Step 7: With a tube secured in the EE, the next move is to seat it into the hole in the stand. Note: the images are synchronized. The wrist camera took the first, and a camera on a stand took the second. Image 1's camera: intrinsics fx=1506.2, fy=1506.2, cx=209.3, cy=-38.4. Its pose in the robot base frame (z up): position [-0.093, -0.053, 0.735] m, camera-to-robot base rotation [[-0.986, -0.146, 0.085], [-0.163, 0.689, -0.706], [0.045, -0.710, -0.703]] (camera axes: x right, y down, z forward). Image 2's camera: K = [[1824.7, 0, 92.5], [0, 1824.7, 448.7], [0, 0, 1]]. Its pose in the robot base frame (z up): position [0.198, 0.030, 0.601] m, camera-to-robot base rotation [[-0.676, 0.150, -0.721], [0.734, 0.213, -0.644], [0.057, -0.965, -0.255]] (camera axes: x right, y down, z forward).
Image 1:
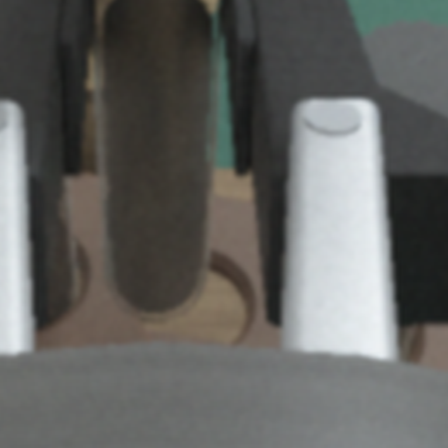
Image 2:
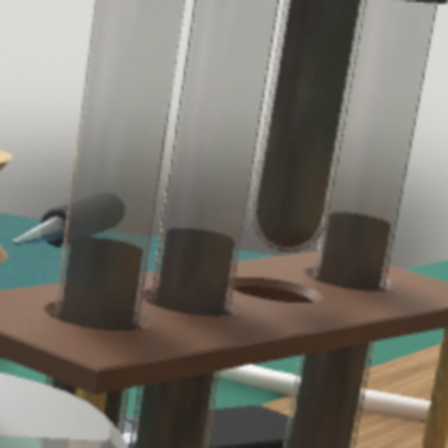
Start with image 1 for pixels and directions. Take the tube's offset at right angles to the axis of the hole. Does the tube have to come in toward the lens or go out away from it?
out
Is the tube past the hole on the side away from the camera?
No
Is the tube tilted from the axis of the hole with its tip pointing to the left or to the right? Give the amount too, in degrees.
0°
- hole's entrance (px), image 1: (193, 303)
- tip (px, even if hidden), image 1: (155, 293)
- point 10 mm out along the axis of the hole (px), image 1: (195, 270)
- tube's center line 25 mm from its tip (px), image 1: (156, 201)
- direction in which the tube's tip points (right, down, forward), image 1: [-0.03, 0.64, 0.77]
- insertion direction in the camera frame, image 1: [-0.03, 0.64, 0.77]
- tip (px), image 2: (282, 250)
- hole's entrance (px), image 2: (274, 289)
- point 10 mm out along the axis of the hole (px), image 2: (282, 238)
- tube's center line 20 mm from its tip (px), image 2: (301, 143)
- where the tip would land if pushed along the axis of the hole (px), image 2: (275, 297)
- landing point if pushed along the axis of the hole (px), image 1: (155, 322)
